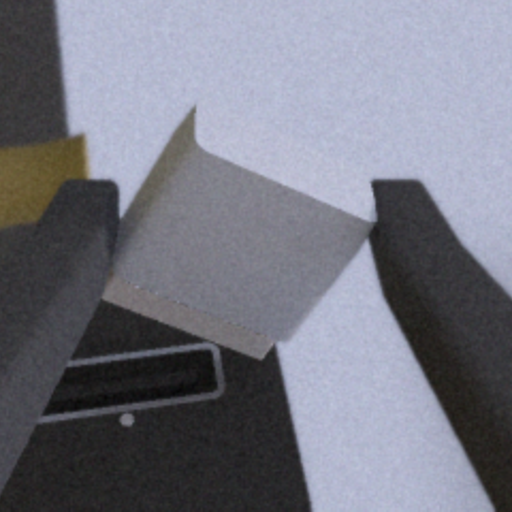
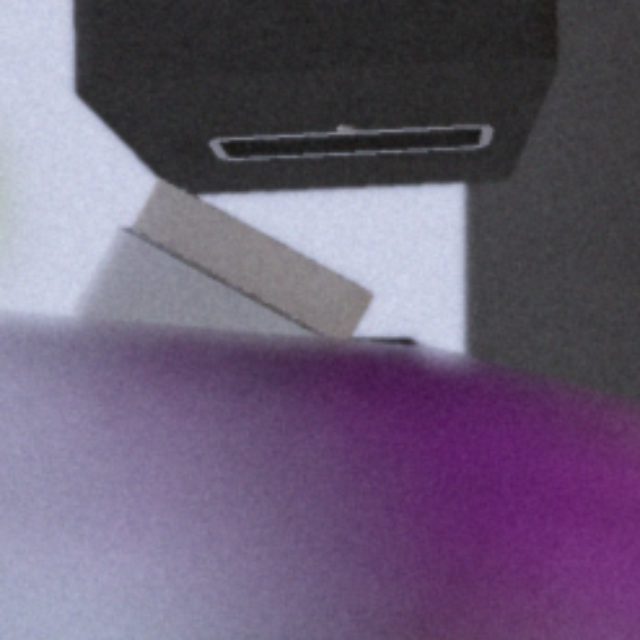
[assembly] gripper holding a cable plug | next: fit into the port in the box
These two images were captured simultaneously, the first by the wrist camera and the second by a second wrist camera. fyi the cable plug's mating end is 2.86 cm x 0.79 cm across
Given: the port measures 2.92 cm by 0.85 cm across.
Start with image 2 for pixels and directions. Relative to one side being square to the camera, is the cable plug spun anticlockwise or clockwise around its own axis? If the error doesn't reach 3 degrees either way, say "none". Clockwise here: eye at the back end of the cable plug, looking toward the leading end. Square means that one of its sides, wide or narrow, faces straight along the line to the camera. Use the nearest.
none
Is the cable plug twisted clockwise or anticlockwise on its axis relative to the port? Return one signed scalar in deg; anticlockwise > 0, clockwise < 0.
-9
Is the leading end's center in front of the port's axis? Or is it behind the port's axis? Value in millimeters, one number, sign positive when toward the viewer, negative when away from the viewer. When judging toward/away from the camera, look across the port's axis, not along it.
-4.7
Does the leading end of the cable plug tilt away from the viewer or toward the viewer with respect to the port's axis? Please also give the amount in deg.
toward, 3 degrees
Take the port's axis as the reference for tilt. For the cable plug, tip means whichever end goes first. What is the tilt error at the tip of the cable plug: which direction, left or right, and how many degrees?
Right, 30°
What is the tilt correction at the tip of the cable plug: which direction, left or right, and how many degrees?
Left, 30°
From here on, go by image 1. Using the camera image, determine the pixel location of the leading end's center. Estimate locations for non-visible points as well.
(183, 312)
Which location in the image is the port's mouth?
(124, 381)
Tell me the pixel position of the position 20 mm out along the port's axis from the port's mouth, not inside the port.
(114, 294)
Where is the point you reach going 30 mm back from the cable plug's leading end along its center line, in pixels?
(275, 176)
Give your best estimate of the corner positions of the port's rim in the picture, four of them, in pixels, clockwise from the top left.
(33, 371), (212, 347), (218, 391), (31, 418)
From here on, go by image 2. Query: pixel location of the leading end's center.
(266, 237)
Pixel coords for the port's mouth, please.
(350, 143)
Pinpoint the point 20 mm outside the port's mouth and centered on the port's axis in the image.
(353, 318)
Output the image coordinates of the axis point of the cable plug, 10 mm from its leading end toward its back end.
(225, 311)
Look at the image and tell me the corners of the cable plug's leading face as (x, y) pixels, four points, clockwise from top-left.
(157, 174), (376, 293), (369, 296), (162, 183)
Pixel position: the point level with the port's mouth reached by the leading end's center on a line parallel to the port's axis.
(264, 155)
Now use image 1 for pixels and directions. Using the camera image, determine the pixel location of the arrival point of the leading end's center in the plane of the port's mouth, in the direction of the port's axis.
(185, 352)
